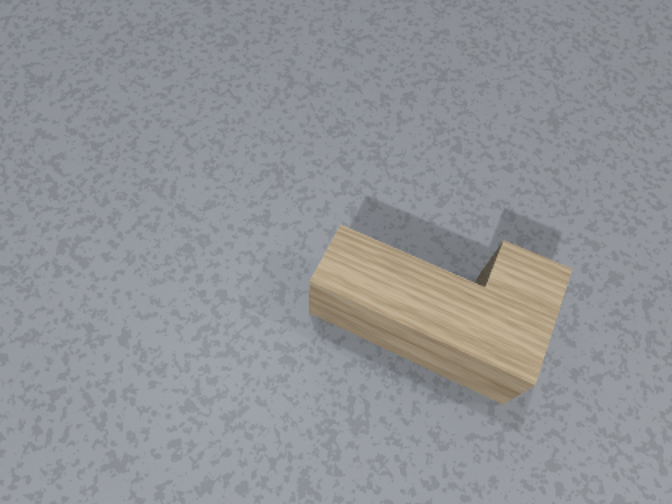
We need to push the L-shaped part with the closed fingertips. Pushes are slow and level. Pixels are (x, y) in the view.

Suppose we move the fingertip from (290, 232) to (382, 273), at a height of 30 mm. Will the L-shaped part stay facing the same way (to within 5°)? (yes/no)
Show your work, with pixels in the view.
In the view, it goes mostly right.
The center of mass is at (441, 311). Projected to the push's height, it's at (449, 299).
The push's line passes through the center of mass.
Pushing right, through the center of mass, slides it with almost no turn.
Answer: yes
